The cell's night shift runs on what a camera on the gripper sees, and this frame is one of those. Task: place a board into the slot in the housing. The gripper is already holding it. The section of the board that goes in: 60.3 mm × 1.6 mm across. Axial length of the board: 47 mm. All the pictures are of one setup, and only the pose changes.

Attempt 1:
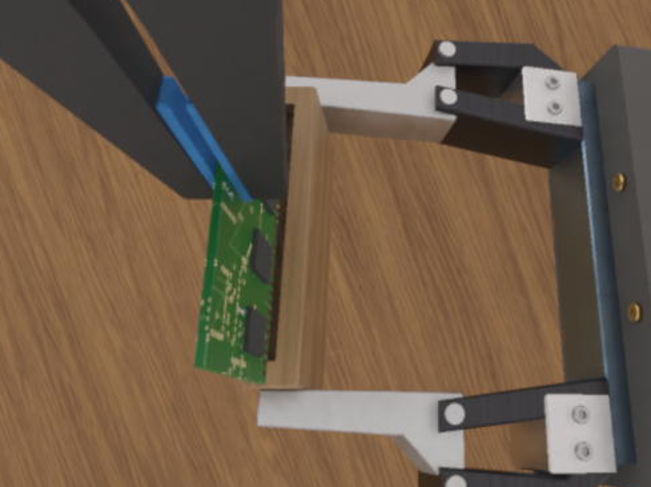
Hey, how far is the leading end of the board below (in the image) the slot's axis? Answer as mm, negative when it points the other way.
5.3

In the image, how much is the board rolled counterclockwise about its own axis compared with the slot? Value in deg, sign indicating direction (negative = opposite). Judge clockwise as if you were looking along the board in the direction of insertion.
0

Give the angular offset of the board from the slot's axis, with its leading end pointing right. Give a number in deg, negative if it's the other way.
-2

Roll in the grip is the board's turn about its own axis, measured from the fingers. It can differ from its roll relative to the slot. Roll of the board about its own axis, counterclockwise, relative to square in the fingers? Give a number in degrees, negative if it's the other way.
0

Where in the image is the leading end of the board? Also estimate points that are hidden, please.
(273, 238)

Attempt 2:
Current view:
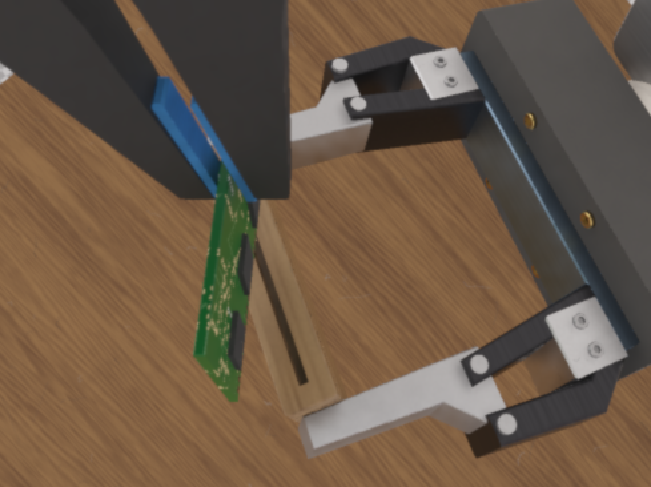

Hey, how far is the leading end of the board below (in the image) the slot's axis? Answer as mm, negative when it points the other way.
3.3

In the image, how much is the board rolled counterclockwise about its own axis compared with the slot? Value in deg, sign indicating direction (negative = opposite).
-24

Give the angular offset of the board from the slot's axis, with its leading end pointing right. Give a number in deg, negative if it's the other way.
-8

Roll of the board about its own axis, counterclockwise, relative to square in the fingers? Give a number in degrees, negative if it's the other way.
0

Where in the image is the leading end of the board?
(250, 254)

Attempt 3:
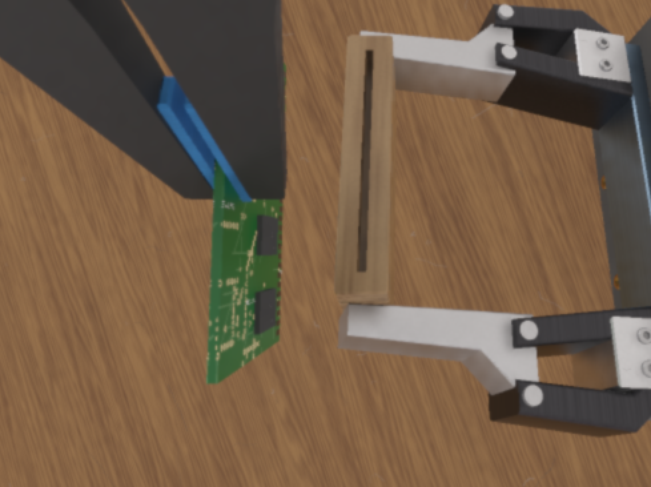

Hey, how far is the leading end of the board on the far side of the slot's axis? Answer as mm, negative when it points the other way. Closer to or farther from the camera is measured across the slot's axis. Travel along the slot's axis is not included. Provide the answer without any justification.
-11.4

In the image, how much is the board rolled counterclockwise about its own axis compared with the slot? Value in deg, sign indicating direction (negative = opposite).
0

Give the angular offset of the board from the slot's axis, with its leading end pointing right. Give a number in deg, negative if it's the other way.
5

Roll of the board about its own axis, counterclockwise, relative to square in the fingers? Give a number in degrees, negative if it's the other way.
0

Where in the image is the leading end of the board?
(279, 200)
